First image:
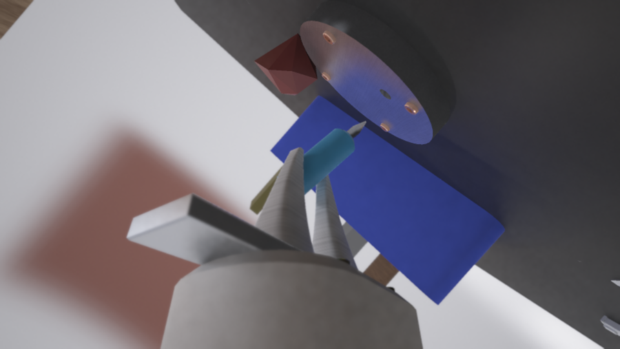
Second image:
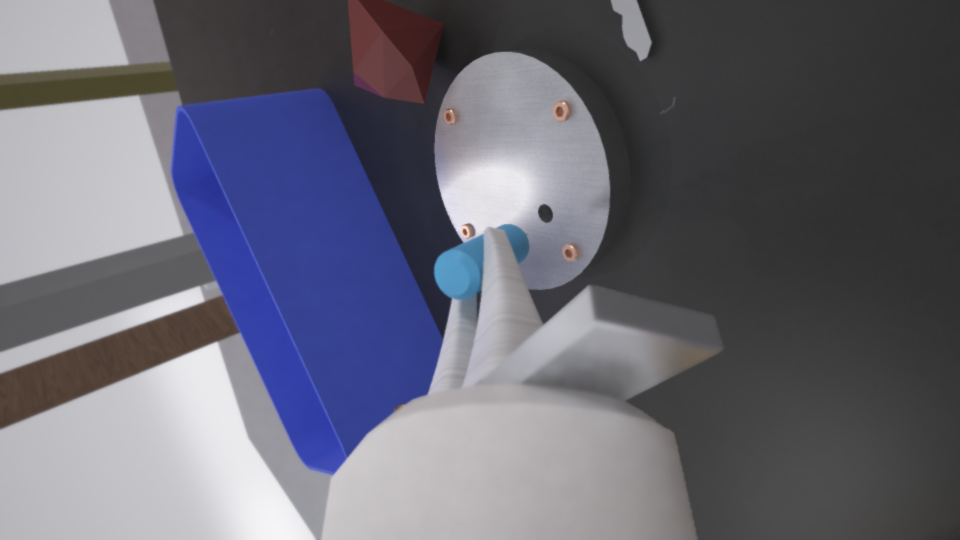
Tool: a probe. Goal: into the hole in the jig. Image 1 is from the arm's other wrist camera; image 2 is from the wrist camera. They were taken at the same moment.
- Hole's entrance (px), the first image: (385, 94)
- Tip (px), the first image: (365, 121)
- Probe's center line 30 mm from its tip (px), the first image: (321, 159)
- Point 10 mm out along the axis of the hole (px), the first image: (371, 109)
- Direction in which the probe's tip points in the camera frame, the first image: [0.71, -0.61, 0.35]
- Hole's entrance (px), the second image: (545, 213)
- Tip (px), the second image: (527, 234)
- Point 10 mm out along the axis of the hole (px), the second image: (527, 220)
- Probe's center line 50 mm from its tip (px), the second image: (457, 275)
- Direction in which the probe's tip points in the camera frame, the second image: [0.44, -0.27, 0.86]
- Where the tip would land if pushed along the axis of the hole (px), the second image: (560, 220)
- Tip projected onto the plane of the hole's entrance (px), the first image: (391, 92)
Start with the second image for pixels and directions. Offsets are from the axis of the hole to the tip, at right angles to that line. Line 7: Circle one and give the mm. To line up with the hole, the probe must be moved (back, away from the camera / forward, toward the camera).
Back, away from the camera, 5.6 mm
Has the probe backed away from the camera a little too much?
No
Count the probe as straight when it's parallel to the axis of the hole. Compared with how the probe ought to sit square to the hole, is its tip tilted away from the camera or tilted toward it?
Away from the camera
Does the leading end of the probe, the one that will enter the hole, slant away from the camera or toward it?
away
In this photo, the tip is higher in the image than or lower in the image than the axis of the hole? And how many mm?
Lower, 4.3 mm
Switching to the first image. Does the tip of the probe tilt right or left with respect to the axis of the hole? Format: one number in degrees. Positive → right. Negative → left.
7
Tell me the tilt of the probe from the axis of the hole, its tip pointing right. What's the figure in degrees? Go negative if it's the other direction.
7
